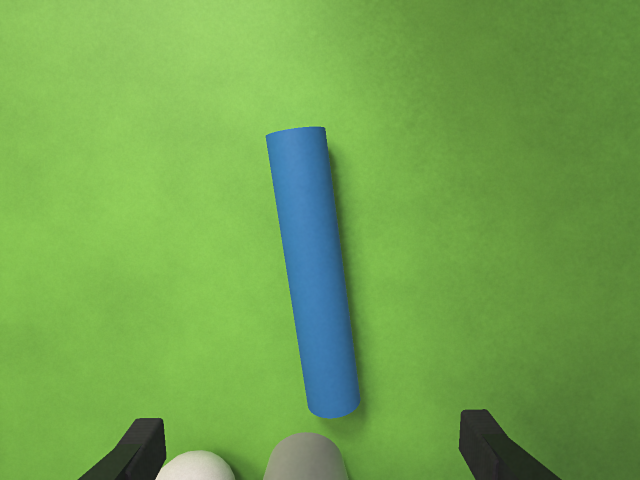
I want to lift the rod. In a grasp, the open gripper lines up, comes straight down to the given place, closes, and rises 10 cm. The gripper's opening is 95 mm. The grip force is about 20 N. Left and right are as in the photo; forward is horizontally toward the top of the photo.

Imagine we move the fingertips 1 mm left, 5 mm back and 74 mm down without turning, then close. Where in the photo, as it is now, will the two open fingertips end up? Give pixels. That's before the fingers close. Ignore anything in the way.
(219, 346) and (399, 343)

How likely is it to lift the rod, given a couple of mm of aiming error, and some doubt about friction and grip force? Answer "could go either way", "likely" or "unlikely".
could go either way
